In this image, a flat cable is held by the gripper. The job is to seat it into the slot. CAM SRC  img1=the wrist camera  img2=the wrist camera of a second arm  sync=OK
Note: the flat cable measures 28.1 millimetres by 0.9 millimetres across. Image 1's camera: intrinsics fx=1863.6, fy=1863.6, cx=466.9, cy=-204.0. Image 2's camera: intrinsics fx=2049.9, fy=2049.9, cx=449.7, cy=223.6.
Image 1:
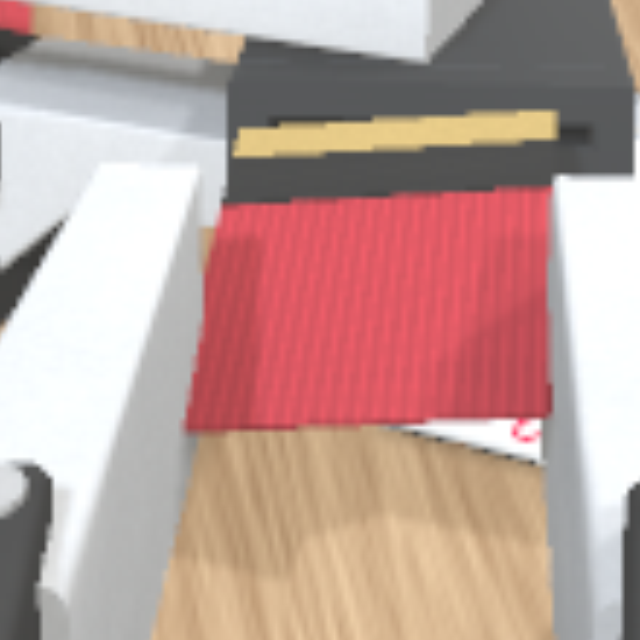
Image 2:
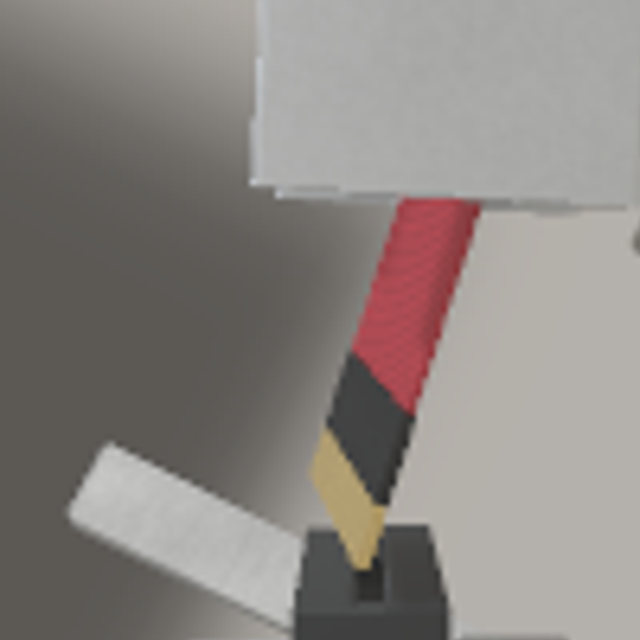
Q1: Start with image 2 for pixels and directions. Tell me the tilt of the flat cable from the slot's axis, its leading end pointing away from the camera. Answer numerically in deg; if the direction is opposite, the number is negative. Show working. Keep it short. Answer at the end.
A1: If it were straight, the flat cable would be seen about 82° from end-on
It's seen about 80° from end-on
Its rear end leans 82 - 80 = 2° closer to the camera, so its leading end points farther from the camera
Final answer: +2

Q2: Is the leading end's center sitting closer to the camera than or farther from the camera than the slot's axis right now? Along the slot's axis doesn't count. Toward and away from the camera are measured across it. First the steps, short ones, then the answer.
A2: Image 2: leading end at (335, 518), slot at (369, 564)
Image 1: leading end at (396, 123), slot at (431, 134)
Let g be the gap along the axis, d the offset away from image 2's camera, and s the offset to the right in image 2
s ≈ -2.3 mm
In image 2 it looks 3.2 mm out along the axis: 0.99 g + 0.16 d = 3.2
In image 1 it looks -3.1 mm across the axis (right is positive): 1.0 d + 0.03 s = -3.1
Solving: g = 3.7 mm, d = -3.0 mm
Final answer: closer

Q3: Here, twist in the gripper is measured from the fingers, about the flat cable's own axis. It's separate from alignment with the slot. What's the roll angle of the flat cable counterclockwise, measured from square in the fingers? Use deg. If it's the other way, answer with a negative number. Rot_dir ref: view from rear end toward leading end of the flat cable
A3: +8

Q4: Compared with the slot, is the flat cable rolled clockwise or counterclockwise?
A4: counterclockwise
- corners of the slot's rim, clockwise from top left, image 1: (270, 118), (593, 127), (592, 149), (269, 140)
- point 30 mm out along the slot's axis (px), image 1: (424, 272)
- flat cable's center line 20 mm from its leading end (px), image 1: (375, 284)
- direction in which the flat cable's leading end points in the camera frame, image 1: [0.05, -0.48, 0.88]
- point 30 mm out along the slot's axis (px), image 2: (358, 133)
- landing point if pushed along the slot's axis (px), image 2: (336, 572)
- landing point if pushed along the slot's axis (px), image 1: (398, 109)

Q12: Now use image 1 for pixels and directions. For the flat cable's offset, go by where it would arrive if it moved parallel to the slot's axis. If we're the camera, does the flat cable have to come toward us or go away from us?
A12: away from us

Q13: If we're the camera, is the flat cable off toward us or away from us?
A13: toward us
